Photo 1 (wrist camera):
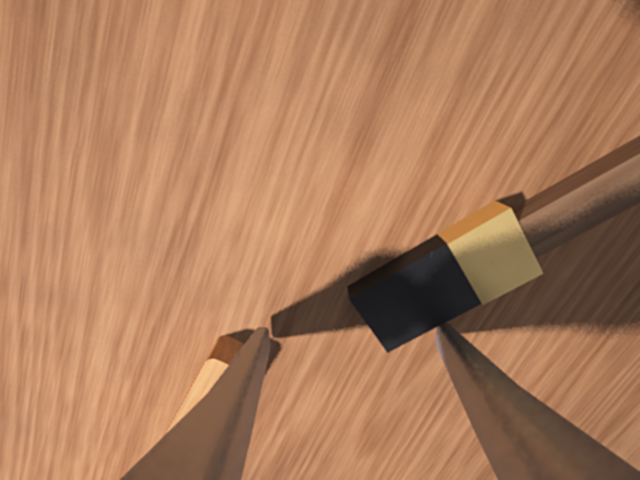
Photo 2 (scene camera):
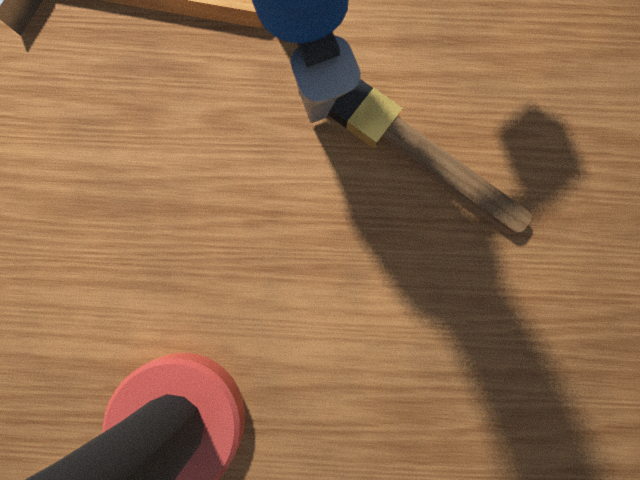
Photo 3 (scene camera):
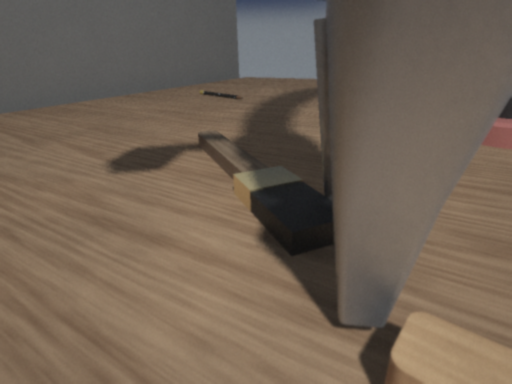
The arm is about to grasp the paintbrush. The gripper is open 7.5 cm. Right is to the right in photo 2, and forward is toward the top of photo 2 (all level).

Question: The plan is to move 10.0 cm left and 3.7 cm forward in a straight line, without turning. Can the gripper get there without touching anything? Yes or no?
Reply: No
